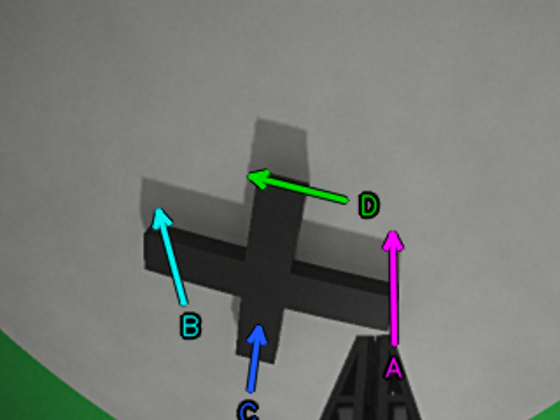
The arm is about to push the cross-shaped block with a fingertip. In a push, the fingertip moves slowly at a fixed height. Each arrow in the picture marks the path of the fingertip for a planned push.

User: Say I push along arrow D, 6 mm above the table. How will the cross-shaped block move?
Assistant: It slides, and turns counterclockwise by about 25° (seen from above).
